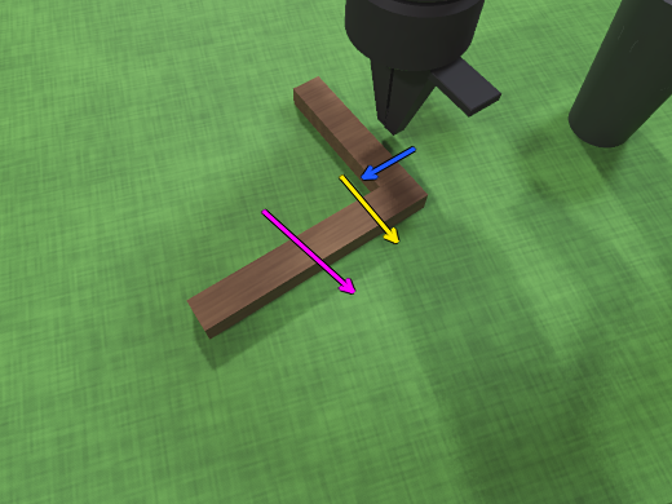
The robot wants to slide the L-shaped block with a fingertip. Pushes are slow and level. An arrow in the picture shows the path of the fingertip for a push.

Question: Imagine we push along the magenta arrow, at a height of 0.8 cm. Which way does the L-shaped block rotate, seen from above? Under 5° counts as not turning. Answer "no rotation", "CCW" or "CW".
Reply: CCW
